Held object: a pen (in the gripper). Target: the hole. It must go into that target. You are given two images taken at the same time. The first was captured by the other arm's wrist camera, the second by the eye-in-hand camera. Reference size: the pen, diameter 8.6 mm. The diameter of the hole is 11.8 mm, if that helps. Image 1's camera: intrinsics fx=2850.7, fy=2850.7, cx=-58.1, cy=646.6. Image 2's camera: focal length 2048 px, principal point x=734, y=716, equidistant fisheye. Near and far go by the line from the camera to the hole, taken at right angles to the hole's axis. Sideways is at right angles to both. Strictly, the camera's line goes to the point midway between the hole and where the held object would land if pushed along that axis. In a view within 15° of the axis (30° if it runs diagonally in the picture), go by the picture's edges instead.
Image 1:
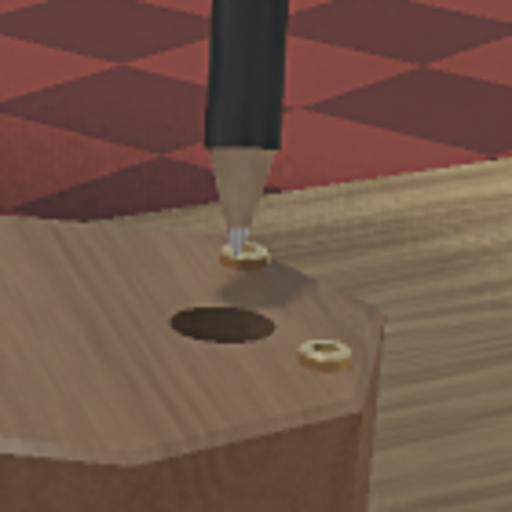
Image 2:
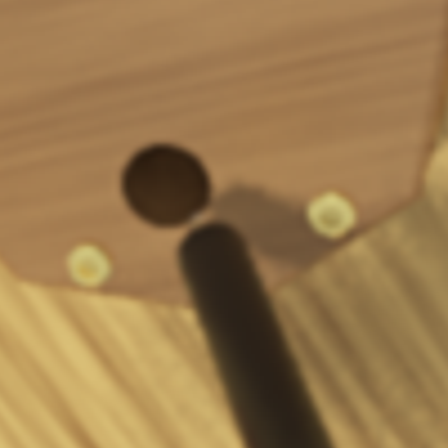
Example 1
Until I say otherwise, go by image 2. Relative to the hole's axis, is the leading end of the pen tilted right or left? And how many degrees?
Left, 18°
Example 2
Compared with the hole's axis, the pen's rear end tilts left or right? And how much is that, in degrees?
Right, 18°
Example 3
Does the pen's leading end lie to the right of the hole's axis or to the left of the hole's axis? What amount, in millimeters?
Right, 5.2 mm
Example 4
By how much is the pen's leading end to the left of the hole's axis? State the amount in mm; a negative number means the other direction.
-5.2
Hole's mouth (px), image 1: x=222, y=324
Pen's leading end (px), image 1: x=236, y=255
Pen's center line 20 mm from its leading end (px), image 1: x=246, y=72
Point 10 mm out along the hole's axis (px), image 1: x=228, y=238
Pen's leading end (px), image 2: x=197, y=216
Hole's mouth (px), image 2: x=166, y=186
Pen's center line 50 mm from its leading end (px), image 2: x=272, y=408
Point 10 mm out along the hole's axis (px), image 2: x=148, y=219
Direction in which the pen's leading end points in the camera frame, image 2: [-0.37, -0.59, 0.72]
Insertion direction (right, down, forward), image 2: [-0.03, -0.61, 0.79]
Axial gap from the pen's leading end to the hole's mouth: 6.3 mm
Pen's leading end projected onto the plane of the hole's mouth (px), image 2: x=207, y=196
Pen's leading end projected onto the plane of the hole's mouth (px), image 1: x=232, y=308
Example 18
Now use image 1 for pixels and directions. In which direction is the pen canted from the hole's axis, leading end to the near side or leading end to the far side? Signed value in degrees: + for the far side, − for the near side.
-20
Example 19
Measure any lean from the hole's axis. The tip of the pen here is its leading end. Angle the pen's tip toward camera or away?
away
